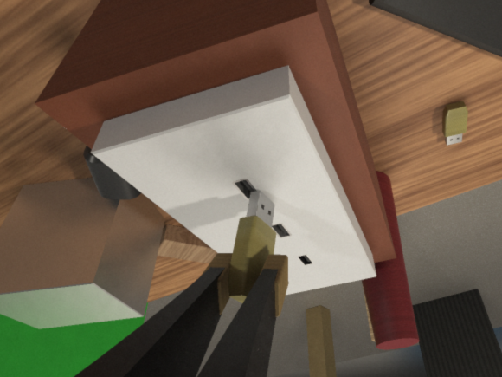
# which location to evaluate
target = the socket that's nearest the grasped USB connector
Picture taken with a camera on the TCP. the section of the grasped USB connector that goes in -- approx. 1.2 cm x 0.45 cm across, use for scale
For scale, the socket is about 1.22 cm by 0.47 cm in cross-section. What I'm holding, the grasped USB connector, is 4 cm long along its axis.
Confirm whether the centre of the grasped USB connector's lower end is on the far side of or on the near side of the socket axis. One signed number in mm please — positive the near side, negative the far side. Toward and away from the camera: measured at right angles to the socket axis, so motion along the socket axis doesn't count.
-4.9
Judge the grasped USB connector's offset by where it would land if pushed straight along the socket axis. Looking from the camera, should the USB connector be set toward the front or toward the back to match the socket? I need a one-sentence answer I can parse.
It should be set toward the front.
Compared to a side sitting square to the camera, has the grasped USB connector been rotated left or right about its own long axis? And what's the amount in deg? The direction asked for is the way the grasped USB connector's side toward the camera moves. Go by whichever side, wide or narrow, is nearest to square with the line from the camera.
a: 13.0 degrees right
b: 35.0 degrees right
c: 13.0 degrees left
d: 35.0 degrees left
d
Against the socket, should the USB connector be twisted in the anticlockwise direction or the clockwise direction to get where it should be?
clockwise
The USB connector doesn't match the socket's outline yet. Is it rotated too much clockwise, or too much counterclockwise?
It's rotated too much counterclockwise.
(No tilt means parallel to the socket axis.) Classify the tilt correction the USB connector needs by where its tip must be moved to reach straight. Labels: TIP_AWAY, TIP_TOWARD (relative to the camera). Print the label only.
TIP_AWAY
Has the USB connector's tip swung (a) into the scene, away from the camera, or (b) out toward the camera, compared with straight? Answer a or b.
b
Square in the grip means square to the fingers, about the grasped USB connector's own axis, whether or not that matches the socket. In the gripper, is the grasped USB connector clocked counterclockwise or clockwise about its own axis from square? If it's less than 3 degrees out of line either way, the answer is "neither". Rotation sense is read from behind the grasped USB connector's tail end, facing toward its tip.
counterclockwise
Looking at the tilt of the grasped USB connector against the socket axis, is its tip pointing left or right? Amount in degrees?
right, 7.1 degrees
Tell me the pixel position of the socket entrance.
(246, 189)
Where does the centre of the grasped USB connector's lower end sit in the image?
(263, 198)
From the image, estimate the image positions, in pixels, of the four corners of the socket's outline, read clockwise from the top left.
(234, 182), (245, 179), (259, 196), (248, 199)
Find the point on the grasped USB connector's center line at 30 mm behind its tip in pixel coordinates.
(251, 272)
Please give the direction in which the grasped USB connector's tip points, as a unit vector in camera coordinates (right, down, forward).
[0.04, -0.80, 0.60]
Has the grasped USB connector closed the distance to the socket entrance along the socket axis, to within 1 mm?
yes
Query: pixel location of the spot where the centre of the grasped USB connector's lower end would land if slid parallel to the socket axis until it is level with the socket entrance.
(263, 197)
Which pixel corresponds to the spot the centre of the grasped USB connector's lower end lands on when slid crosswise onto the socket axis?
(246, 190)
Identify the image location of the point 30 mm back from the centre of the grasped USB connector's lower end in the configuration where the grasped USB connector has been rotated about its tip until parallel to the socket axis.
(261, 270)
